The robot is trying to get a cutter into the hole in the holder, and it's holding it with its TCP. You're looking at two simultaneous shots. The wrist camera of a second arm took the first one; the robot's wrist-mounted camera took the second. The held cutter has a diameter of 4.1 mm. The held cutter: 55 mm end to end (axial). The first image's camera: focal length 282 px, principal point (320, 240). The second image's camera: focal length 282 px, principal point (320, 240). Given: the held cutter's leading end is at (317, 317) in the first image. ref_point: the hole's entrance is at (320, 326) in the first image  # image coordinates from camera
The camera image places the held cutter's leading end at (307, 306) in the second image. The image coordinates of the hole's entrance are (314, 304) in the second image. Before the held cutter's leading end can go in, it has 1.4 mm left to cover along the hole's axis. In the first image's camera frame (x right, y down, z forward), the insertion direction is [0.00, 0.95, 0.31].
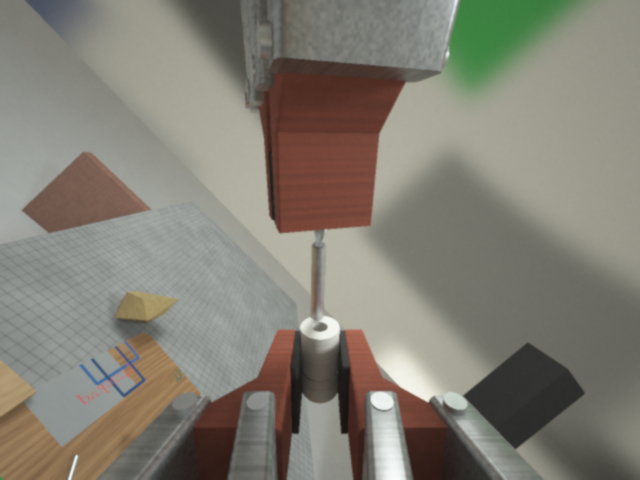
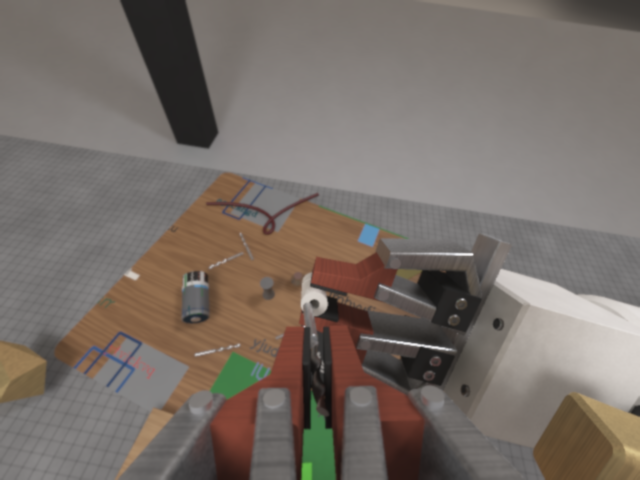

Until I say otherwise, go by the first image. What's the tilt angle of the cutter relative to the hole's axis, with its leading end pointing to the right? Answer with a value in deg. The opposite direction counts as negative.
-1
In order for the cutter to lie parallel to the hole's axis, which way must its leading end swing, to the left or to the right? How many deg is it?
Right, 1°
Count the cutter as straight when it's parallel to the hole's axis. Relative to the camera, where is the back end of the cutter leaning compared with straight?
Toward the camera
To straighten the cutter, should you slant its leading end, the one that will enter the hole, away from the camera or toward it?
toward
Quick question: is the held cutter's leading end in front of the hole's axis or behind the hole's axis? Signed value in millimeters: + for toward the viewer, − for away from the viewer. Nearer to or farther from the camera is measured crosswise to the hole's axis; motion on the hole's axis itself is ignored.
-2.8
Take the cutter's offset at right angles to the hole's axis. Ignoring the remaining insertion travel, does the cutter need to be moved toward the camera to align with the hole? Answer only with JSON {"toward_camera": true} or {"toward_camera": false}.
{"toward_camera": true}
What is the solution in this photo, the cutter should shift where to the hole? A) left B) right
B
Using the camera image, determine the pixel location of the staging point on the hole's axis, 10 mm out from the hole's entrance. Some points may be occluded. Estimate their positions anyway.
(320, 297)
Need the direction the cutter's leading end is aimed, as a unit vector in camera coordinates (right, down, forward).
[-0.03, 0.93, 0.38]
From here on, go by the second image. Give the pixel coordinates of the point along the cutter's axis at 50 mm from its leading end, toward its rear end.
(320, 396)
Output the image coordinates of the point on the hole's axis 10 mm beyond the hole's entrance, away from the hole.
(314, 316)
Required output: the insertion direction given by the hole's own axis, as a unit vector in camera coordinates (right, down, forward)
[-0.03, -0.26, 0.96]
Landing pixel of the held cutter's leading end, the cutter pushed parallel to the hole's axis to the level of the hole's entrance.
(307, 304)
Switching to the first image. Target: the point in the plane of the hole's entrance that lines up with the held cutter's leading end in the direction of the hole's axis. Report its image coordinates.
(317, 321)
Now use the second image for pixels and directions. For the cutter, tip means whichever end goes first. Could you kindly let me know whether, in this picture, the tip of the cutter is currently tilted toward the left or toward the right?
The tip is tilted toward the left.
